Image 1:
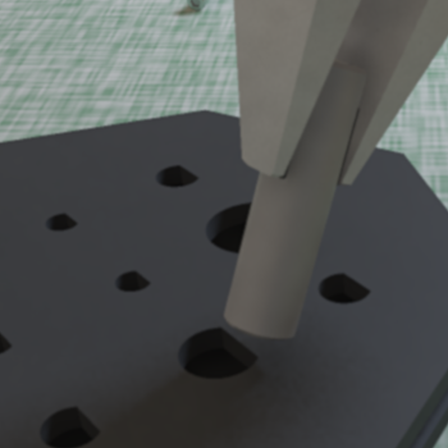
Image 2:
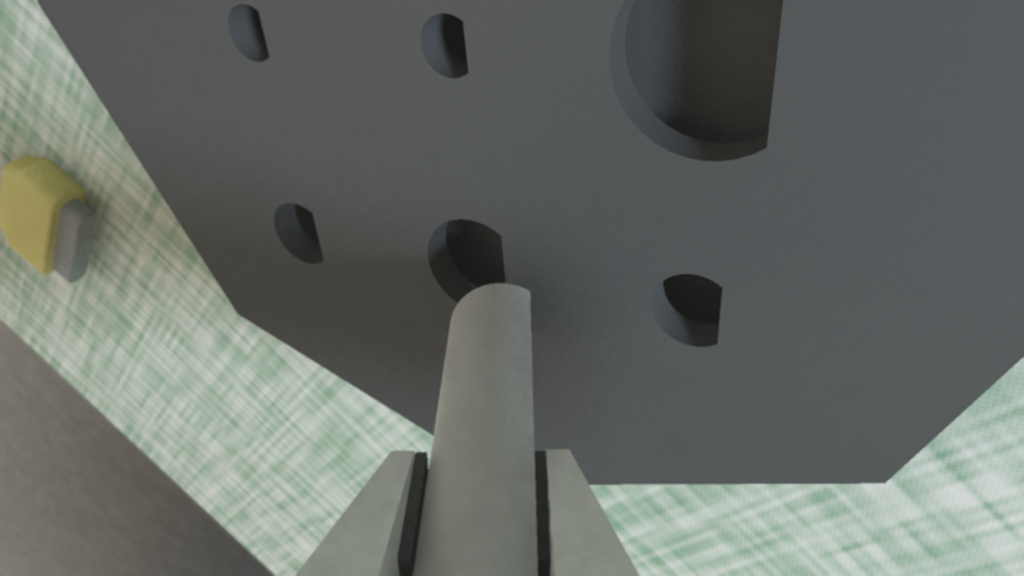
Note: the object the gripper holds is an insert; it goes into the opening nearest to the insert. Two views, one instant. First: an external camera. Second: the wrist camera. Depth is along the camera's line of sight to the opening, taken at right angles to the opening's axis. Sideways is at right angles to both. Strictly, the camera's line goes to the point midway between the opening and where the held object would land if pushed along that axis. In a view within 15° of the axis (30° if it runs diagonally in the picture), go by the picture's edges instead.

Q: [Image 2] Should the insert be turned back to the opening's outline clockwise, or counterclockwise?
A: counterclockwise
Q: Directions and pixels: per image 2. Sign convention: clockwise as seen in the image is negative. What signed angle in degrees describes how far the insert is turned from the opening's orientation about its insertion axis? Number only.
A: -2
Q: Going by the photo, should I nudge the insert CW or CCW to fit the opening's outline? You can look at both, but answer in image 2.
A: Nudge it 2° CCW.
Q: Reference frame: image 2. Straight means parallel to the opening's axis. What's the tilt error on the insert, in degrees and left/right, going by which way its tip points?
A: 17° left
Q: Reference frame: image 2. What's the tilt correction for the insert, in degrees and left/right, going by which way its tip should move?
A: 17° right
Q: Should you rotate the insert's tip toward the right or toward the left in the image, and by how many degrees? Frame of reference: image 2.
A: Toward the right, 17°
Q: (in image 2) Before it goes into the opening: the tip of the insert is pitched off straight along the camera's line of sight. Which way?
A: Away from the lens
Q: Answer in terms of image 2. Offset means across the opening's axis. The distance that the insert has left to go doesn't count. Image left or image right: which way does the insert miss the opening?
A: Image right
